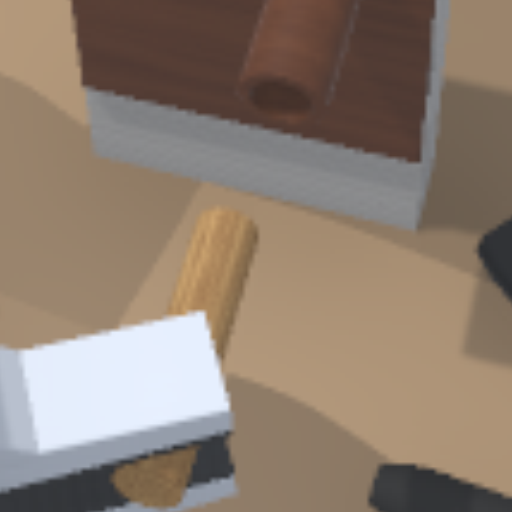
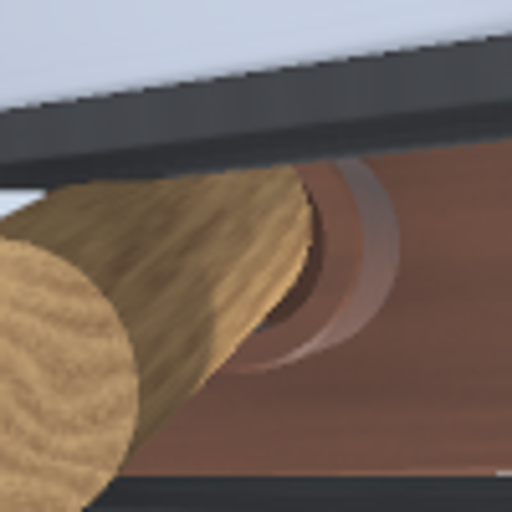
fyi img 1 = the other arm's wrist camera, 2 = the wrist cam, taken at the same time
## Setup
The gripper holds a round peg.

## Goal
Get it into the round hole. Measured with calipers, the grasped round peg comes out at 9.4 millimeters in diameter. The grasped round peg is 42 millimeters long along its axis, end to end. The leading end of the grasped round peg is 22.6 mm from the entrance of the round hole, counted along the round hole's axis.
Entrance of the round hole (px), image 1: [281, 101]
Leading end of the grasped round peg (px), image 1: [227, 228]
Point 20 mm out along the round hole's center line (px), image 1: [245, 213]
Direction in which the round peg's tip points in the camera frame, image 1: [0.24, -0.61, 0.75]
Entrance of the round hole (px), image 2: [238, 243]
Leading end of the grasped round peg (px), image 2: [214, 224]
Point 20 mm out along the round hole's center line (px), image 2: [183, 243]
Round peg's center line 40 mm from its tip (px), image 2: [7, 377]
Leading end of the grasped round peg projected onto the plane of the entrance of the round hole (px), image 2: [270, 227]
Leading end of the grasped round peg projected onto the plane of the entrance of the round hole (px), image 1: [268, 101]

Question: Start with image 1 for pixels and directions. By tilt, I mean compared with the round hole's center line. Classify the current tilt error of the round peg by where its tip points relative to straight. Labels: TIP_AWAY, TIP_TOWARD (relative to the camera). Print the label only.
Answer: TIP_AWAY

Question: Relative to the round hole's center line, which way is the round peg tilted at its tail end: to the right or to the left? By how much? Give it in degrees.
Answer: Right, 1°

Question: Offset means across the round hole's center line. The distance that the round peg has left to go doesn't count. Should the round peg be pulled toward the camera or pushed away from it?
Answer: pulled

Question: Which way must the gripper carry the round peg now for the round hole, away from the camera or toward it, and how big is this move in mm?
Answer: Toward the camera, 1 mm.
